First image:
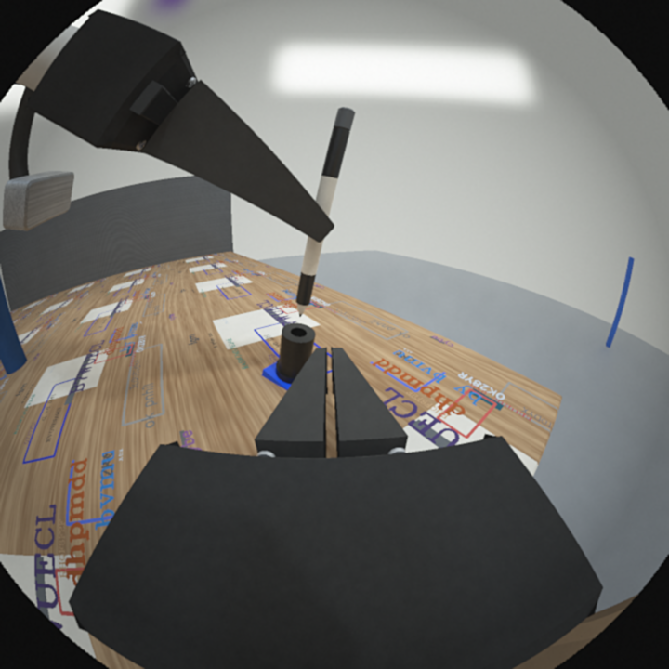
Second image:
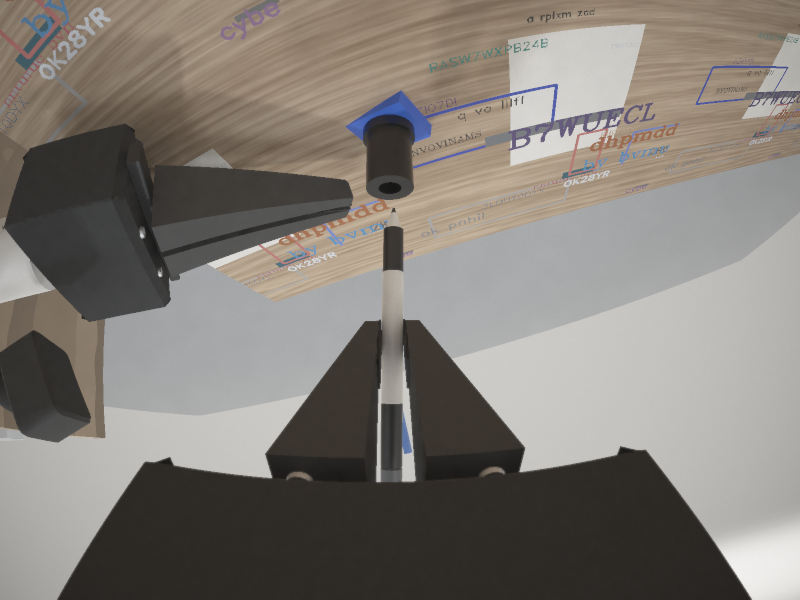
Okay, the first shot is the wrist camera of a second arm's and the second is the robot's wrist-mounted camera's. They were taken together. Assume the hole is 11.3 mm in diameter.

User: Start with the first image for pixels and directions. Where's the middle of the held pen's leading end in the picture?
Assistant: x=300, y=316
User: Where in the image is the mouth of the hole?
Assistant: x=298, y=332
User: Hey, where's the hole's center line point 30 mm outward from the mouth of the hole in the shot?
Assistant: x=304, y=292
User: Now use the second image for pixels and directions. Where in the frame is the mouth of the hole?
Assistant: x=389, y=188
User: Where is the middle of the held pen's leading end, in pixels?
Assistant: x=393, y=208
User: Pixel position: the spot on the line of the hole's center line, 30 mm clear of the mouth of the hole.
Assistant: x=391, y=244
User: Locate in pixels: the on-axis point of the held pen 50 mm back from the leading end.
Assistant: x=392, y=312
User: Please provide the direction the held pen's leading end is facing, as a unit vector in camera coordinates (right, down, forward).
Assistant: [0.01, -0.98, 0.22]
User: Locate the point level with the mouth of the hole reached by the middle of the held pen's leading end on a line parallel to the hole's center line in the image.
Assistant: x=393, y=188
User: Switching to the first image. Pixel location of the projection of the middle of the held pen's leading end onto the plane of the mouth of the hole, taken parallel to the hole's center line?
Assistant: x=298, y=330
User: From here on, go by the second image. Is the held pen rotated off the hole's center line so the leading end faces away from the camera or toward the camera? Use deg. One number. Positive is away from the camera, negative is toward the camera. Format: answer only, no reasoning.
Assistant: -1
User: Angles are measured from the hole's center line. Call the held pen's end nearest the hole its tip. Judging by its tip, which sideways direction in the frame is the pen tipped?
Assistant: Right
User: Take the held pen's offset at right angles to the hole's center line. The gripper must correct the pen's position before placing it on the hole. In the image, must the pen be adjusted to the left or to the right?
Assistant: To the left
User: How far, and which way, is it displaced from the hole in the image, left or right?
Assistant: 1.6 mm right
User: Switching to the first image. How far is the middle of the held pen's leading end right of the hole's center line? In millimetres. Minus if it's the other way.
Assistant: -0.5
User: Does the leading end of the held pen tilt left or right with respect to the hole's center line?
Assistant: left
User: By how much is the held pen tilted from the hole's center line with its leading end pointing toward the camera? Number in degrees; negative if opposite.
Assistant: -1
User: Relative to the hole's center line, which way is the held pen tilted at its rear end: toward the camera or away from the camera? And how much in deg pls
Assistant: toward, 1 degree
